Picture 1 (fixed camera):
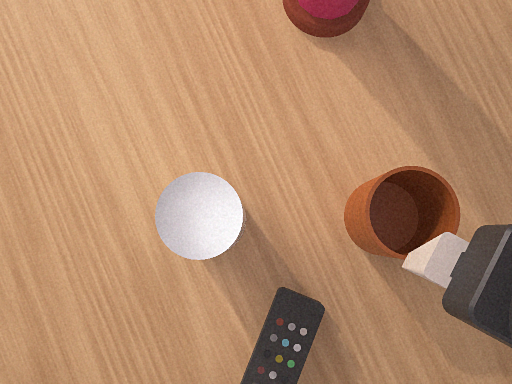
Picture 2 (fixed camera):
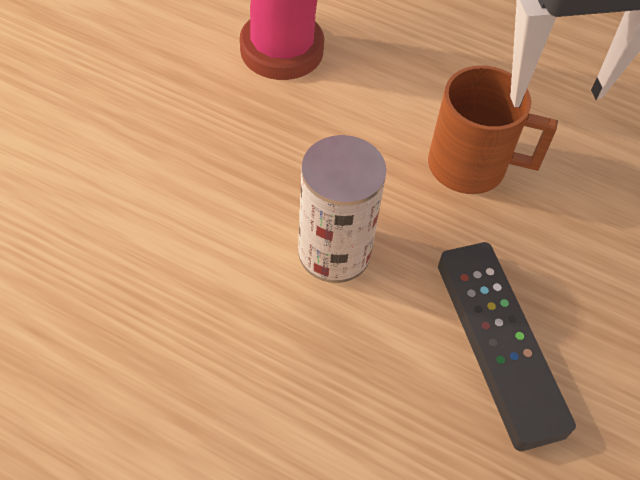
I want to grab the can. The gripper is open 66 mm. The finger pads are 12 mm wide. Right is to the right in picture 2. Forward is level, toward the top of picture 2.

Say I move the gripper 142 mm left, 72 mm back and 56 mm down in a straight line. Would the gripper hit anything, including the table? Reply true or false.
true
